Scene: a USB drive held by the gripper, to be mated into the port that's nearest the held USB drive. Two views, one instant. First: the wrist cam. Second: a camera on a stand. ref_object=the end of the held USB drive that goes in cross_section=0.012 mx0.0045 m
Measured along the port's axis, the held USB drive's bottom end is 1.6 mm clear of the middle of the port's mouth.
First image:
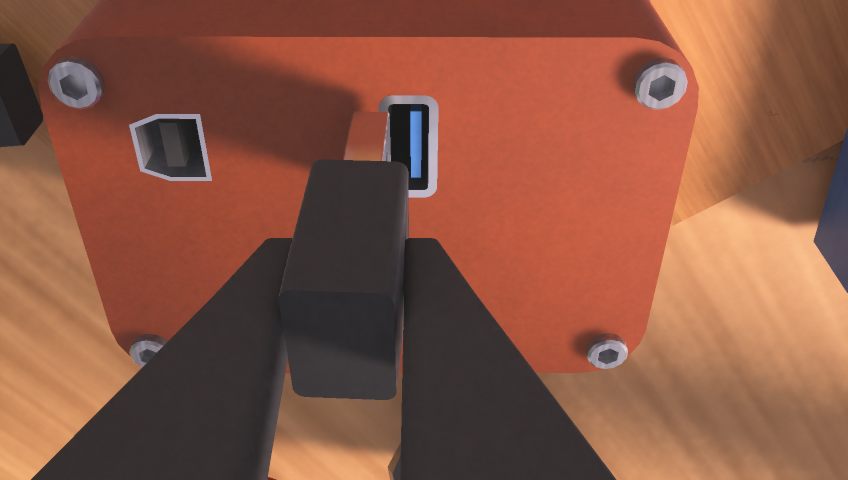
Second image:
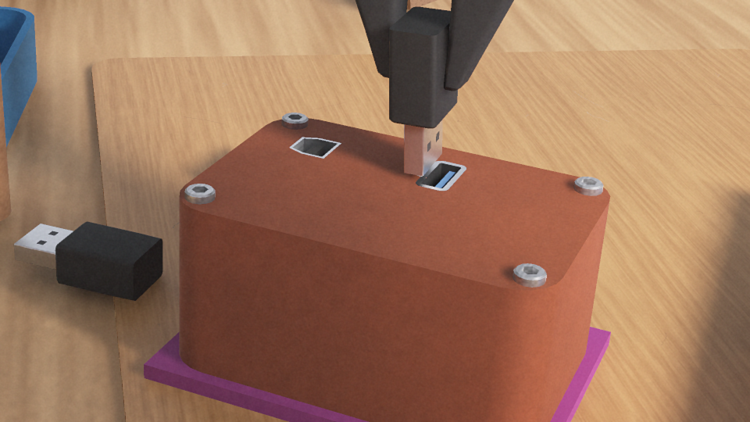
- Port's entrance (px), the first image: x=408, y=148
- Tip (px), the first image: x=372, y=152
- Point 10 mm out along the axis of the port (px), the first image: x=408, y=192
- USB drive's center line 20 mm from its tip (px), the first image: x=355, y=259
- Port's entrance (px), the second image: x=441, y=175
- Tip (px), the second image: x=423, y=163
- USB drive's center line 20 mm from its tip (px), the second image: x=424, y=77
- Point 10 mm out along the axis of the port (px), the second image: x=445, y=132
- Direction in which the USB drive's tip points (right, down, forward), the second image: [0.01, 0.88, 0.47]
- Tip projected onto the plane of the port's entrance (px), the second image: x=422, y=170
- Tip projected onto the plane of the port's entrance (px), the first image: x=373, y=145
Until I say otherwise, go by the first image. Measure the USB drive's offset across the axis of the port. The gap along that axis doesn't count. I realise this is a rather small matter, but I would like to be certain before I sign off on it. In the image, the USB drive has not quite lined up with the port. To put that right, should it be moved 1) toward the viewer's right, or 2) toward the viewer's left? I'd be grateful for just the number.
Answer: 1
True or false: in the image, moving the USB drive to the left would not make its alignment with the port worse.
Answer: False
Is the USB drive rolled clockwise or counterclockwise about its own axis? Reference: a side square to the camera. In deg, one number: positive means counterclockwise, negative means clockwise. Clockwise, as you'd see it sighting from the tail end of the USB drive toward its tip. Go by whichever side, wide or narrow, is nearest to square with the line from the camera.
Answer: +10
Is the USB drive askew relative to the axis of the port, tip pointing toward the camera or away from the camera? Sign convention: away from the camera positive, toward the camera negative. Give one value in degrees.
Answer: -4
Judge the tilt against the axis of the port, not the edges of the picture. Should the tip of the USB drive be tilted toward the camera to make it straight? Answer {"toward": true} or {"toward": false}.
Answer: {"toward": false}
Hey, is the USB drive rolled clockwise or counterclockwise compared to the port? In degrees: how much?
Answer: 0 degrees
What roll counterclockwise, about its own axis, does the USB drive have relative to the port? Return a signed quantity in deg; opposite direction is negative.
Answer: 0
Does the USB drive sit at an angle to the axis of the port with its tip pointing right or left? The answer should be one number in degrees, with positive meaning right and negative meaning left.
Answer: +3
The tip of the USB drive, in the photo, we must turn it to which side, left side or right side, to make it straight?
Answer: left
